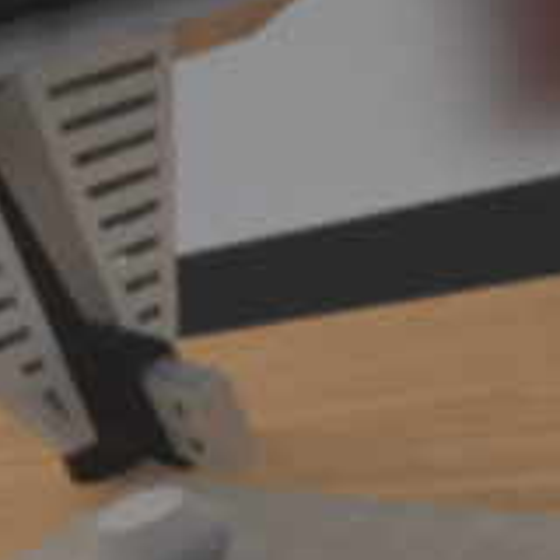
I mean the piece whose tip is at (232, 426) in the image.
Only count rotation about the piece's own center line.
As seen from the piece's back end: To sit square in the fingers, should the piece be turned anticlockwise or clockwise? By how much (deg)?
10° anticlockwise
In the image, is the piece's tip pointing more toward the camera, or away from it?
Toward
